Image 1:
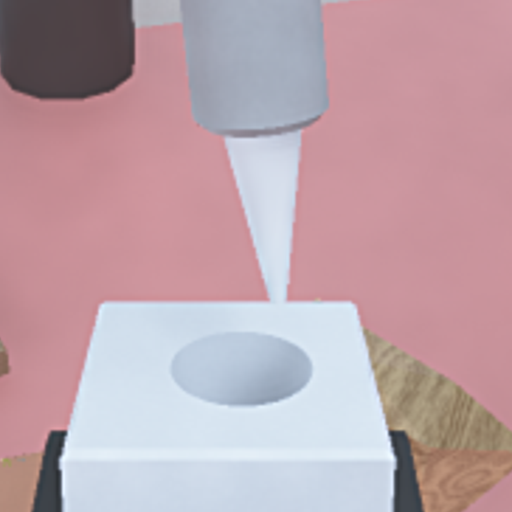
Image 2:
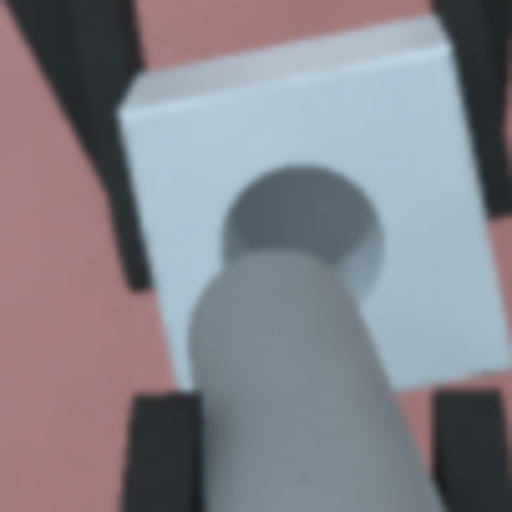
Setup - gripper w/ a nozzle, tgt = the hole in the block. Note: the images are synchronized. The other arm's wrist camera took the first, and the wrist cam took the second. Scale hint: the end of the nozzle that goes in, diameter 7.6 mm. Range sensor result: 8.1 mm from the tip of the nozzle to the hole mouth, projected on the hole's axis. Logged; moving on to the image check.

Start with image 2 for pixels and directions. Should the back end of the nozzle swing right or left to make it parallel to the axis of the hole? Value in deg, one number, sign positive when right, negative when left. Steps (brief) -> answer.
Tip at (255, 261)
30 mm back along its center line: (289, 392)
If it were straight, that would be at (242, 390)
The difference has a component of 47.0 px right
At about 15.51 px/mm, that's 47.0 / 15.51 = 3.0 mm
Its back end leans asin(3.0 / 30) = 6° that way, so its tip points left
=> -6

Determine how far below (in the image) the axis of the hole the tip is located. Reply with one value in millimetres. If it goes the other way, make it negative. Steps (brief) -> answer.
Tip at (255, 261), hole at (302, 246)
Gap along the axis ≈ 8.1 mm
Pushed straight in, it lands at (258, 235)
Its miss has a component of 11.4 px up in the image
Scale that way ≈ 11.68 px/mm
Offset = 11.4 / 11.68 = 1.0 mm
=> -1.0

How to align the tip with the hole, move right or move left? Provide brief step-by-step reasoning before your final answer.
Tip at (255, 261), hole at (302, 246)
Gap along the axis ≈ 8.1 mm
Pushed straight in, it lands at (258, 235)
Its miss has a component of 43.7 px left
Scale that way ≈ 11.78 px/mm
Offset = 43.7 / 11.78 = 3.7 mm
=> right
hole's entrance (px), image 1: (241, 366)
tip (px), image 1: (278, 300)
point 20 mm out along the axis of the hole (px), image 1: (242, 176)
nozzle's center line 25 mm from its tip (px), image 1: (254, 43)
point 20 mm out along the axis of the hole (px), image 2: (301, 319)
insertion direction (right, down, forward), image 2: [-0.01, -0.03, 1.00]
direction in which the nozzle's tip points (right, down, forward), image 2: [-0.11, -0.04, 0.99]
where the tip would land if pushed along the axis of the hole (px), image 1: (277, 375)
